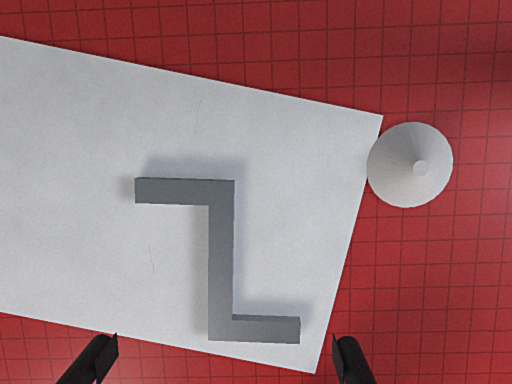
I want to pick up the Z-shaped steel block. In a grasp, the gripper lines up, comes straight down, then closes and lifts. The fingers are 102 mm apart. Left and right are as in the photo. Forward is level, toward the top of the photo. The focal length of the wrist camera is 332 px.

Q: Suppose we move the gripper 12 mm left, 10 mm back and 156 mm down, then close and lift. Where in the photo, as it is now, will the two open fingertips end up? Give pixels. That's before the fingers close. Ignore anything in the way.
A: [177, 249] and [285, 249]

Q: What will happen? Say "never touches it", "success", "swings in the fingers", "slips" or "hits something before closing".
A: success

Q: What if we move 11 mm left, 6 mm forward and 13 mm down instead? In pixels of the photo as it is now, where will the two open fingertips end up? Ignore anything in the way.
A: [106, 317] and [305, 318]

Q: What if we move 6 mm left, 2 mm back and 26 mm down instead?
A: [127, 317] and [310, 318]

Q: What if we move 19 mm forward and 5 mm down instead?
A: [119, 302] and [331, 303]
